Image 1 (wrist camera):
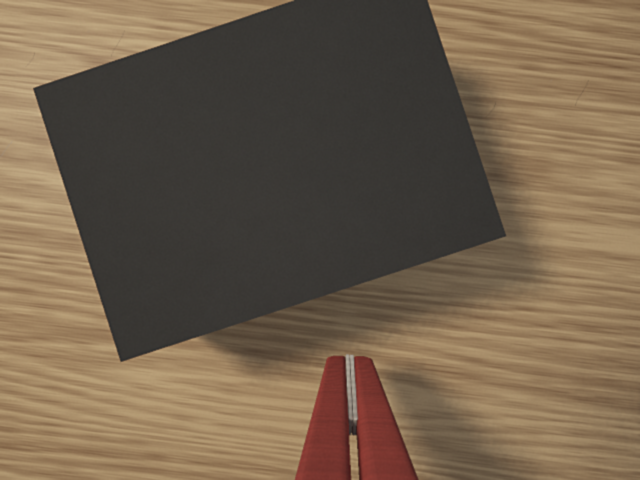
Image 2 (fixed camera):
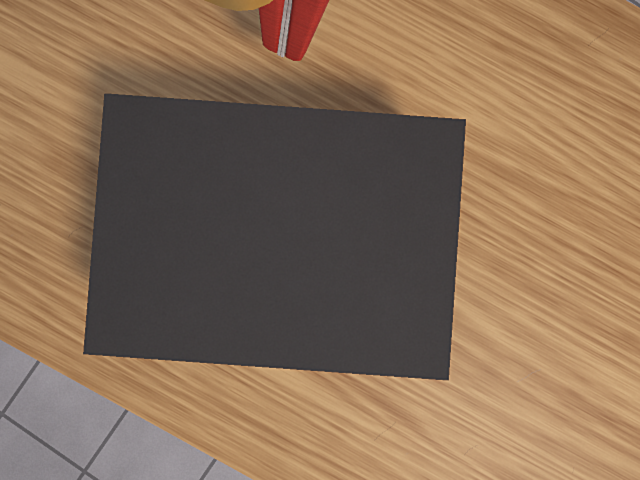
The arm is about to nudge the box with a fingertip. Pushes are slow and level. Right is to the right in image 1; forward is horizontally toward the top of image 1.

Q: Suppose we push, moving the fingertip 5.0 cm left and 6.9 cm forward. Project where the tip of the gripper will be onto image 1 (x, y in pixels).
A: [218, 182]

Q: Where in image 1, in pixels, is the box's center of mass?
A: [277, 175]

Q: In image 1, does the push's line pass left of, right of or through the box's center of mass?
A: Left of it

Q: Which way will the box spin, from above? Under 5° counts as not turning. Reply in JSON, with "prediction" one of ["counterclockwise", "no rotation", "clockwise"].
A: {"prediction": "clockwise"}
